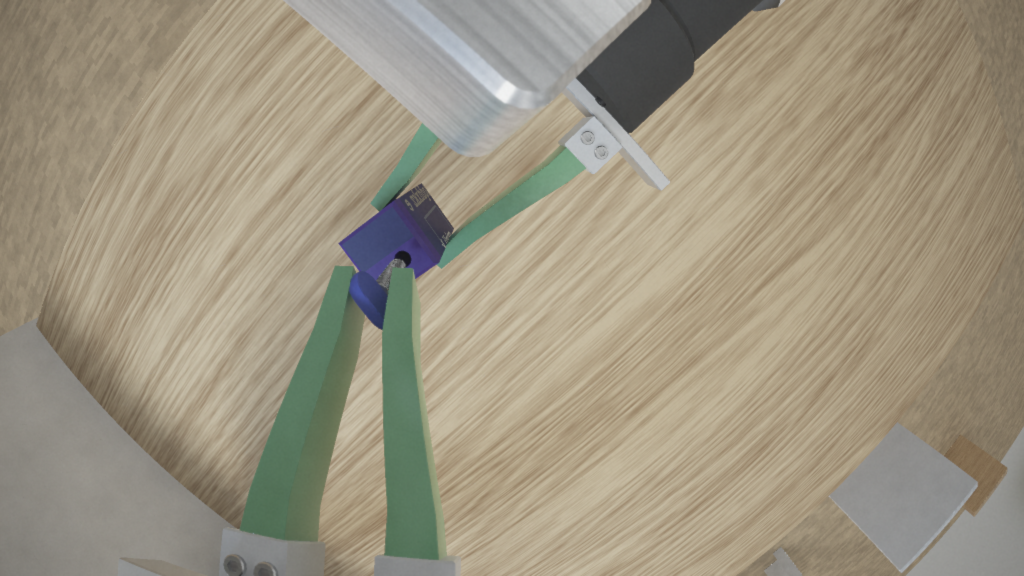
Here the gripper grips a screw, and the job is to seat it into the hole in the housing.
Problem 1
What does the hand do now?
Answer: It's lined up and straight, so guide it straight in.
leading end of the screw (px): (397, 266)
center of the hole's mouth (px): (402, 259)
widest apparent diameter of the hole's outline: 18 px
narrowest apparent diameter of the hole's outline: 17 px
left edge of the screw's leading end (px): (389, 266)
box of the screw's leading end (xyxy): [389, 258, 405, 274]
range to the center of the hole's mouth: 17.0 cm
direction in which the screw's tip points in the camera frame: [-0.03, -0.32, 0.95]
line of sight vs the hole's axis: 19°
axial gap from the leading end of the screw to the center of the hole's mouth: 9.3 mm
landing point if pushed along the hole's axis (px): (402, 259)
